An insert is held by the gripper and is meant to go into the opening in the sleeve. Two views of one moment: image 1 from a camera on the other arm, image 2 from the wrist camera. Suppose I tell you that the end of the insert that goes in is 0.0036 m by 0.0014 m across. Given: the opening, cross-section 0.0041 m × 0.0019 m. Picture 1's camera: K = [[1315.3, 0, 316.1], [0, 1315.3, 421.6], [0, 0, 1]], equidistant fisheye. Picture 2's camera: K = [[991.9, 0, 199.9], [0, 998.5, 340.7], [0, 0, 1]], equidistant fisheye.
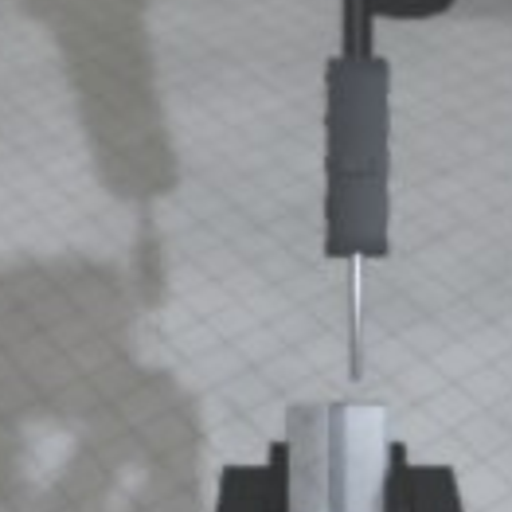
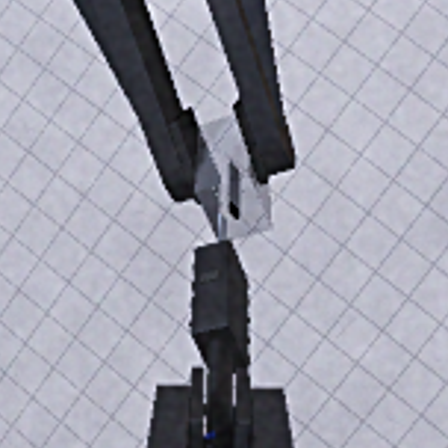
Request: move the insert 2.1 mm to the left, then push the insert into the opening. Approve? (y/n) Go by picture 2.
No. That move goes the wrong way. Shift the insert 2.1 mm to the right. Then push it straight in.
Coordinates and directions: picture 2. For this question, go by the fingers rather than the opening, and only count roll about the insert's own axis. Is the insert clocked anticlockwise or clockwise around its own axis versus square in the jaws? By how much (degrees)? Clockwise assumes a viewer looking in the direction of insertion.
Hard to tell from this view: somewhere between 11° clockwise and 32° anticlockwise. A closer look or another angle would help.
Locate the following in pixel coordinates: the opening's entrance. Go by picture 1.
[337, 403]
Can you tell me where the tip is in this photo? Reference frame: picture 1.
[355, 379]
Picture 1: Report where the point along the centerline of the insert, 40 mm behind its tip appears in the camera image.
[357, 17]
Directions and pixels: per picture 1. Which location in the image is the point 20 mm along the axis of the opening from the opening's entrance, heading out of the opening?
[337, 219]
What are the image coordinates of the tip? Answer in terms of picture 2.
[222, 220]
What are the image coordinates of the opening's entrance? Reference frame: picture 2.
[234, 211]
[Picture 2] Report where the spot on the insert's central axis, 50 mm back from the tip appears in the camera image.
[218, 427]
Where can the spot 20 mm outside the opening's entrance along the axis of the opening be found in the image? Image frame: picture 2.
[234, 280]
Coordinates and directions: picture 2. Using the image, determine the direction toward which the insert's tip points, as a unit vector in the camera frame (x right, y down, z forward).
[0.03, -0.69, 0.72]
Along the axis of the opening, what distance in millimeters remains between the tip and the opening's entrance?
2.5 mm
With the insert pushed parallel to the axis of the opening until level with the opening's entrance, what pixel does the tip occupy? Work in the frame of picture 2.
[222, 211]
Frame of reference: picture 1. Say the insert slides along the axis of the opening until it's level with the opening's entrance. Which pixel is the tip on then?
[355, 403]
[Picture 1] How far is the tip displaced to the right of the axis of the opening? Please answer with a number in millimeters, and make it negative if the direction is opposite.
2.0
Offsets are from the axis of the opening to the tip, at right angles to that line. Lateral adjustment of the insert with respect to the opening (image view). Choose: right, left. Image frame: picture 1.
Left
